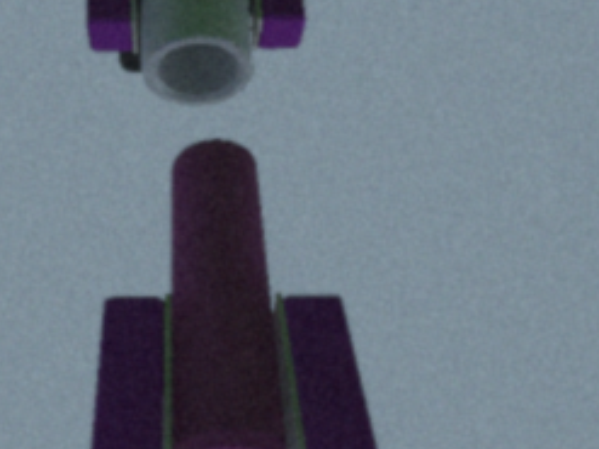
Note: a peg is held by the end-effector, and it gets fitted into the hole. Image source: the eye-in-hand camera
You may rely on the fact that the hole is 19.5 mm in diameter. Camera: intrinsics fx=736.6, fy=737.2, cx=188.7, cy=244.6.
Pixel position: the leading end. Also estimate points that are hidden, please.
(214, 164)

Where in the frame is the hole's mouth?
(198, 74)

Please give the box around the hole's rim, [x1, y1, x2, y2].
[157, 47, 238, 98]

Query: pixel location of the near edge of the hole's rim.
(196, 47)

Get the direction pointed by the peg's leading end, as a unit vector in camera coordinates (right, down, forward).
[-0.01, -0.77, 0.64]

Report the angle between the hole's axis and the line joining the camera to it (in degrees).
52

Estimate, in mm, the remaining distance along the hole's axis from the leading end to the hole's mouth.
26 mm

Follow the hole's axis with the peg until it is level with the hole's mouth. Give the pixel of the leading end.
(209, 70)

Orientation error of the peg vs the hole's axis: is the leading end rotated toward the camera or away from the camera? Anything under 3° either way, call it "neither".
away

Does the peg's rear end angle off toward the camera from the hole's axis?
yes
